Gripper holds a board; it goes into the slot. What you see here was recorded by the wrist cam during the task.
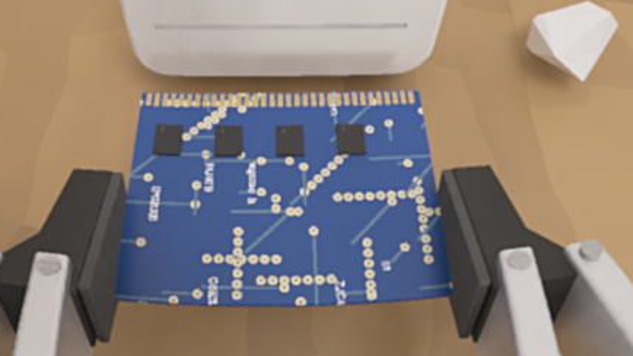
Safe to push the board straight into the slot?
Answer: Yes. It's lined up and straight, so guide it straight in.

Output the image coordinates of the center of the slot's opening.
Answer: (280, 27)

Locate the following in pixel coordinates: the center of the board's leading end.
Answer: (280, 94)

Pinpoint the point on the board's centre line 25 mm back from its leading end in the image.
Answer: (282, 186)

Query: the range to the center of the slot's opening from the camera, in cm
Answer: 16.2 cm

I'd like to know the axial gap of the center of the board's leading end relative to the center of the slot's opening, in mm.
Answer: 22 mm

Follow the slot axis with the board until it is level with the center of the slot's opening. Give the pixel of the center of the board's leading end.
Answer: (279, 27)
